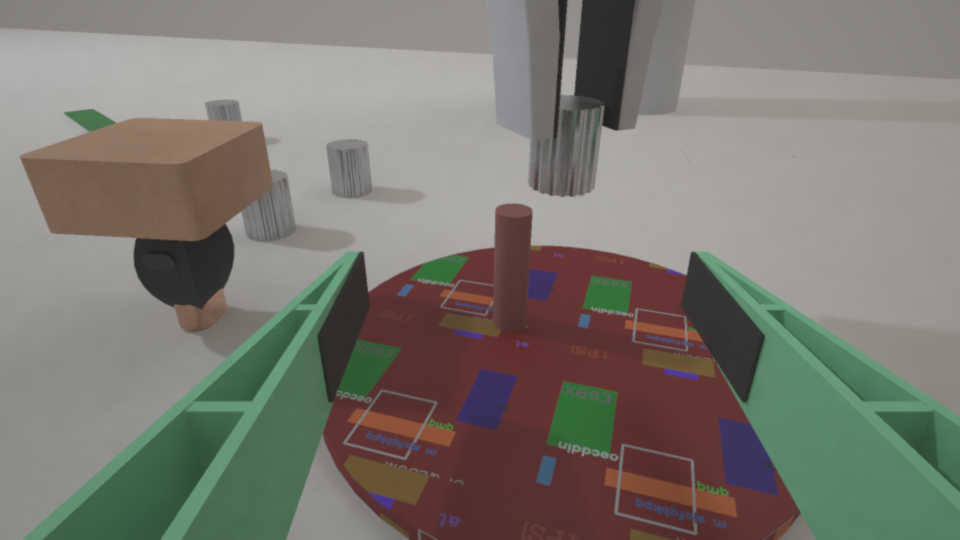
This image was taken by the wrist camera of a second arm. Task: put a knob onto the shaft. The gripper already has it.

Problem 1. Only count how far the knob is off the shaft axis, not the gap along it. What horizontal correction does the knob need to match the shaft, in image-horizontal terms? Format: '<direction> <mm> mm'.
left 11 mm
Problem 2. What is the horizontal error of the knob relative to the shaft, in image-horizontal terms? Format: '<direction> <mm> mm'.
right 11 mm
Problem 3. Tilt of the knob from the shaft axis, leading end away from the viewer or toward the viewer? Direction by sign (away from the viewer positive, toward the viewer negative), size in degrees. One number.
1.3
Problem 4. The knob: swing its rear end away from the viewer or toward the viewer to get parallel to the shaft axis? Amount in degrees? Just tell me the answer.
away, 1.3°
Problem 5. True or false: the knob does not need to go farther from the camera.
True
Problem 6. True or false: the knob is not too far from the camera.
False
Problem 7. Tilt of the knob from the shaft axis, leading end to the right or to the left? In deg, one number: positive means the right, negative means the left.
-0.2
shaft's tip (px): (513, 210)
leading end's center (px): (561, 184)
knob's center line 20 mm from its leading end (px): (568, 107)
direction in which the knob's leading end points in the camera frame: [-0.01, 0.87, 0.49]
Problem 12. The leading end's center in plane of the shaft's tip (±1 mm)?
yes
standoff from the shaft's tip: 0 mm
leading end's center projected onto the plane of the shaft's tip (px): (561, 186)
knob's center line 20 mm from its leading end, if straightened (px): (567, 107)
